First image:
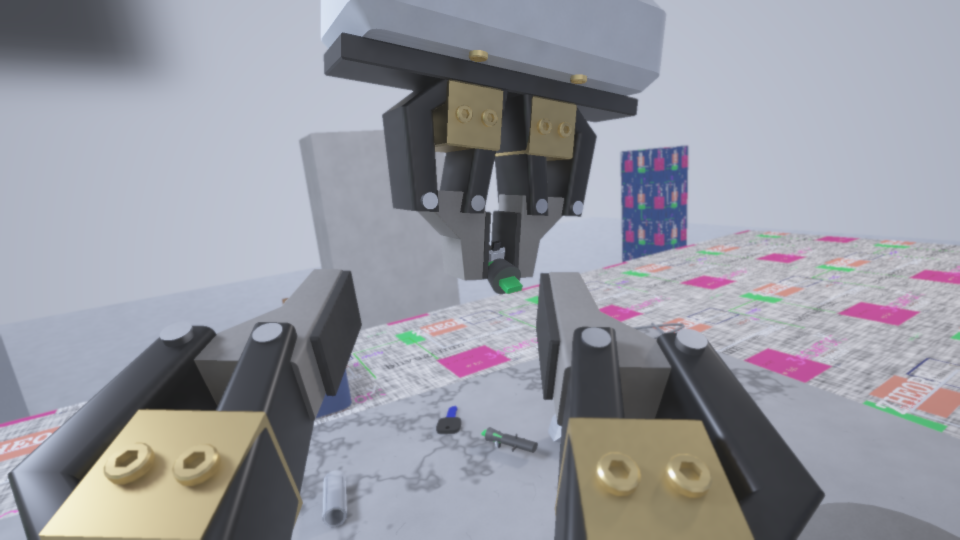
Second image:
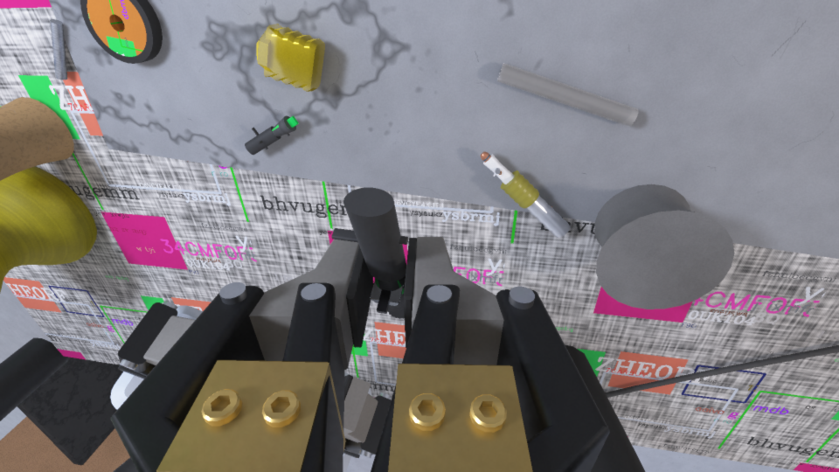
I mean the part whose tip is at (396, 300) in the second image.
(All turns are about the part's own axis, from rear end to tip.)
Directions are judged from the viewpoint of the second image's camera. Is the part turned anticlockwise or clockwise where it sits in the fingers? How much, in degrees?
Clockwise, 10°
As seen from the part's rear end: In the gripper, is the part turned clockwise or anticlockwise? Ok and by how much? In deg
Clockwise, 10°
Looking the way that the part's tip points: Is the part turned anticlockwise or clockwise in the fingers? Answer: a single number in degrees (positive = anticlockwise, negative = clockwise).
-10
